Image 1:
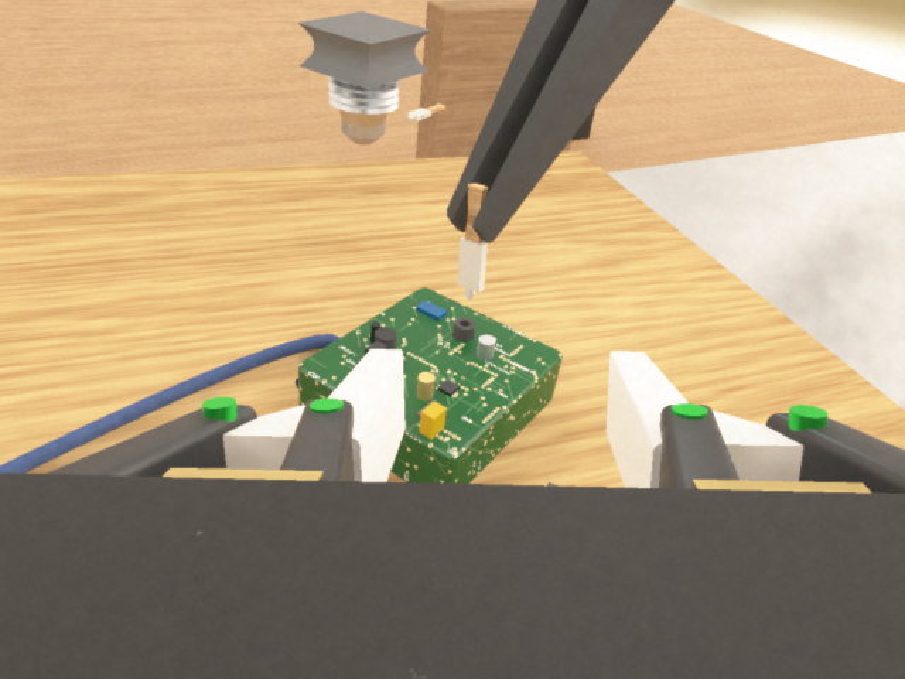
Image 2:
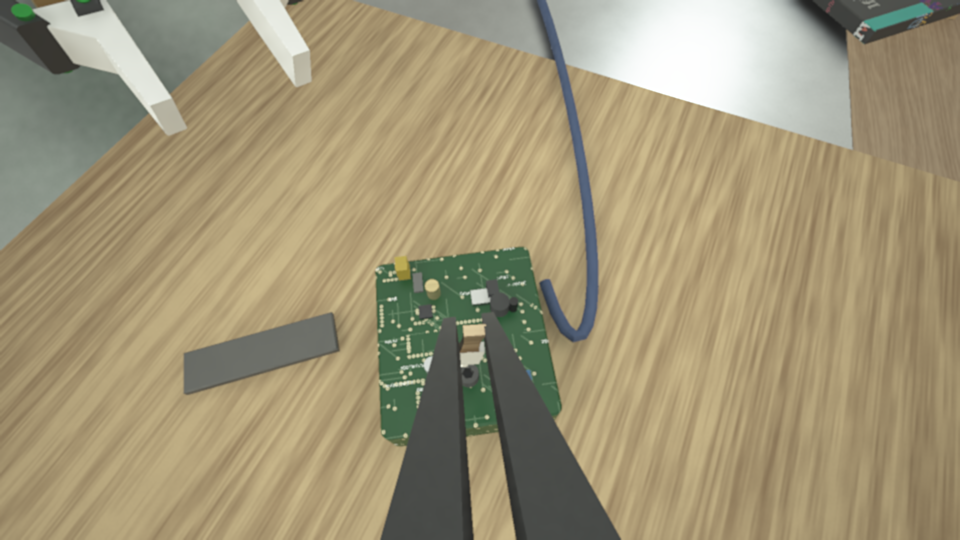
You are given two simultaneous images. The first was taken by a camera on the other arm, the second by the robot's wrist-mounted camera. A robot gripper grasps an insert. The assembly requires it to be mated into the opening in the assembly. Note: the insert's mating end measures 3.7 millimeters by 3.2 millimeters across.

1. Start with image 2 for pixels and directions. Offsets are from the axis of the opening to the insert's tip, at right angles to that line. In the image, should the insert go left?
No
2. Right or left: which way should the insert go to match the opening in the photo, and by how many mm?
Right, 1 mm
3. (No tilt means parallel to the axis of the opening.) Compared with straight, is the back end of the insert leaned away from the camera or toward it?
Toward the camera
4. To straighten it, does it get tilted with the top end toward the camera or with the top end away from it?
Top away
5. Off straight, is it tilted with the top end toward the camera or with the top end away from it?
Top toward
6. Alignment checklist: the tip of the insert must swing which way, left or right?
right
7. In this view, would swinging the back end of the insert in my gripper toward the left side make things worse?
No
